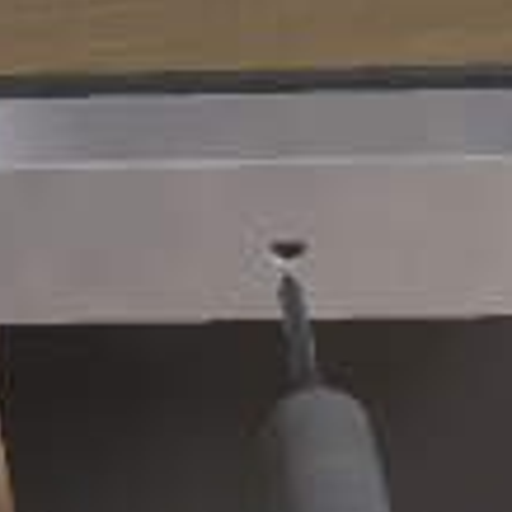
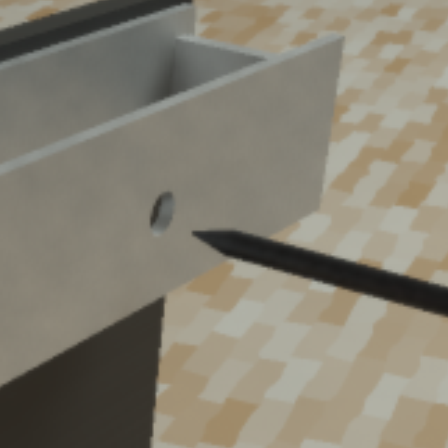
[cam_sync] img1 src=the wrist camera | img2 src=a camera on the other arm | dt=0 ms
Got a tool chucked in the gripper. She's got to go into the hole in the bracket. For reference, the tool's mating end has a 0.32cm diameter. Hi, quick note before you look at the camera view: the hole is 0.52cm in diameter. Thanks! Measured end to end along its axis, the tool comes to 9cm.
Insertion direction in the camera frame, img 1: [0.01, -0.49, 0.87]
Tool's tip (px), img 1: (286, 273)
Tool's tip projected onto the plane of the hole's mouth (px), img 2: (161, 223)
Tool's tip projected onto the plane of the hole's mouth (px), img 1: (288, 257)
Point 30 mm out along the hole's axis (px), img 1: (273, 371)
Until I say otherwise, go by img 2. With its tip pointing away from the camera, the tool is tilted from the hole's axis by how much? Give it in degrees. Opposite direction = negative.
-9
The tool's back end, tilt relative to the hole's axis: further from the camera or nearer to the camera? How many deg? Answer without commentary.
Further, 9°
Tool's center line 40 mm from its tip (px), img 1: (322, 462)
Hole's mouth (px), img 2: (162, 213)
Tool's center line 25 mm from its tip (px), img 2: (400, 289)
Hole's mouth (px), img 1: (287, 249)
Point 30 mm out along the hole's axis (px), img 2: (398, 281)
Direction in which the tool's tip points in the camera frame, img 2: [-0.87, -0.32, 0.37]
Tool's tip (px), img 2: (192, 232)
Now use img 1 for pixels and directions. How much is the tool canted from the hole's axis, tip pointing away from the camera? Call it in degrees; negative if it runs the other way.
-1
